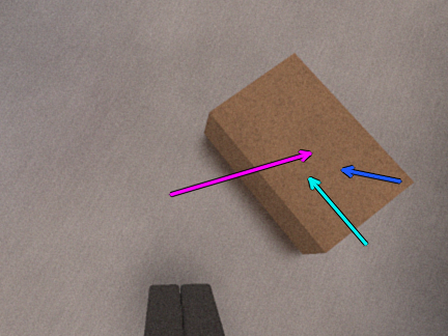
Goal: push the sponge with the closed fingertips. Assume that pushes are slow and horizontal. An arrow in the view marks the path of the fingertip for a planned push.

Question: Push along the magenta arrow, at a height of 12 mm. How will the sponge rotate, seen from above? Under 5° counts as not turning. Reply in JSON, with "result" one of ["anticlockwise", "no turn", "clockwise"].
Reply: {"result": "no turn"}

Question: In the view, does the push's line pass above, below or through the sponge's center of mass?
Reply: Through it

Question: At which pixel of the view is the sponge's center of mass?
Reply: (298, 155)

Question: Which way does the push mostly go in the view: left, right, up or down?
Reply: right

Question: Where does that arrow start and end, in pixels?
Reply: From (171, 194) to (309, 153)
